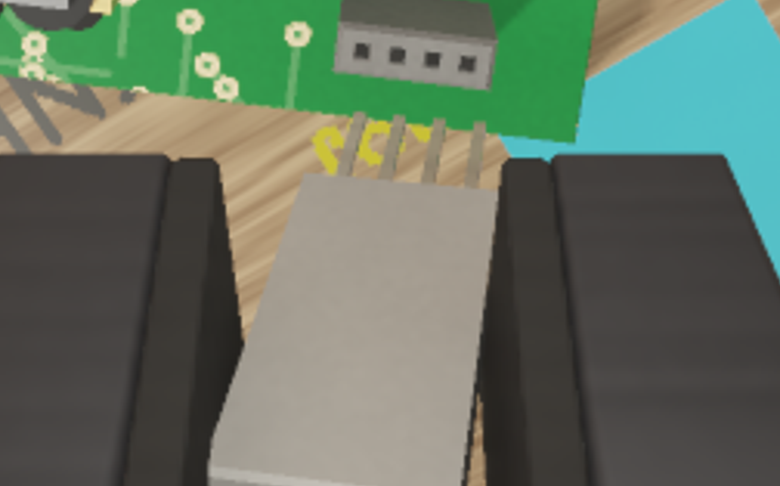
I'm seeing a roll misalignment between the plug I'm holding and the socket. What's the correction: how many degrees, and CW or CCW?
7° CW
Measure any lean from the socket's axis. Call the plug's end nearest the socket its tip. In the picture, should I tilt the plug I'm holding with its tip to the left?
Yes
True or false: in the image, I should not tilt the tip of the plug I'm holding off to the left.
False
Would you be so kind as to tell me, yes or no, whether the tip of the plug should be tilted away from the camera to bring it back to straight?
Yes
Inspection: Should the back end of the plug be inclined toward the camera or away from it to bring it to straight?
The back end should be inclined 12° toward the camera.
